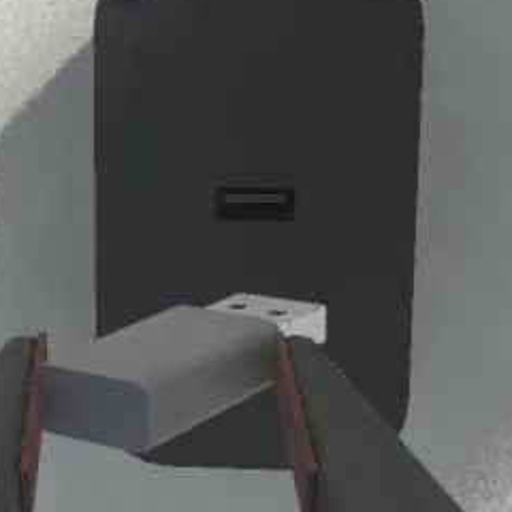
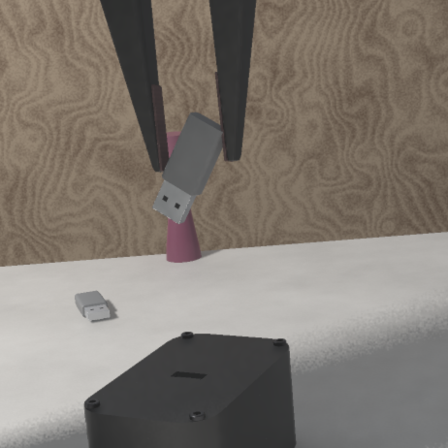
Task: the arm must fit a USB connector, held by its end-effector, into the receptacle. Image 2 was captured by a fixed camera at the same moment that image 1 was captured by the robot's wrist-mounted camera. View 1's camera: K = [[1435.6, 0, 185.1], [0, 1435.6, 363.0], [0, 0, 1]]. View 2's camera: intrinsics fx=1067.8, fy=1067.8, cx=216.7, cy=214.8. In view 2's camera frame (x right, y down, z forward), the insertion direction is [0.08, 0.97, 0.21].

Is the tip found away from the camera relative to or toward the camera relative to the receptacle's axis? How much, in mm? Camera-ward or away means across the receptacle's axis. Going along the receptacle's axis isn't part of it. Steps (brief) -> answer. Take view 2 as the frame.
Tip at (167, 215), receptacle at (188, 375)
Gap along the axis ≈ 57.6 mm
Pushed straight in, it lands at (182, 367)
Its miss has a component of 8.7 px away from the camera
Scale that way ≈ 0.97 px/mm
Offset = 8.7 / 0.97 = 9.0 mm
Final answer: 9.0 mm away
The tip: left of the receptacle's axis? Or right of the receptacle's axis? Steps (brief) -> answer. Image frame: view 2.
Tip at (167, 215), receptacle at (188, 375)
Gap along the axis ≈ 57.6 mm
Pushed straight in, it lands at (182, 367)
Its miss has a component of 6.0 px left
Scale that way ≈ 2.75 px/mm
Offset = 6.0 / 2.75 = 2.2 mm
Final answer: Left
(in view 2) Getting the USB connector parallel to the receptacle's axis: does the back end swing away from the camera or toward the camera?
Away
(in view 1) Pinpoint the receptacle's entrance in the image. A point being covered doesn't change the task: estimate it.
(254, 204)
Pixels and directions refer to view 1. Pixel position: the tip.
(281, 316)
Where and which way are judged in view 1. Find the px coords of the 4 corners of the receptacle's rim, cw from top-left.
(214, 187), (295, 188), (294, 221), (214, 220)
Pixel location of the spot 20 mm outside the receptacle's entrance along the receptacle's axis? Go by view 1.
(247, 220)
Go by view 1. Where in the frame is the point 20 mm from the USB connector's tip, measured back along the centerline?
(188, 361)
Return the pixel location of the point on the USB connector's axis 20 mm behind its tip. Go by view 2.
(190, 166)
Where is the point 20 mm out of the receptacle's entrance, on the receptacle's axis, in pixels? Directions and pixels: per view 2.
(184, 322)
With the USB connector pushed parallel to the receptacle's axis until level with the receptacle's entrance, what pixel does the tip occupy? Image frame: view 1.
(293, 248)
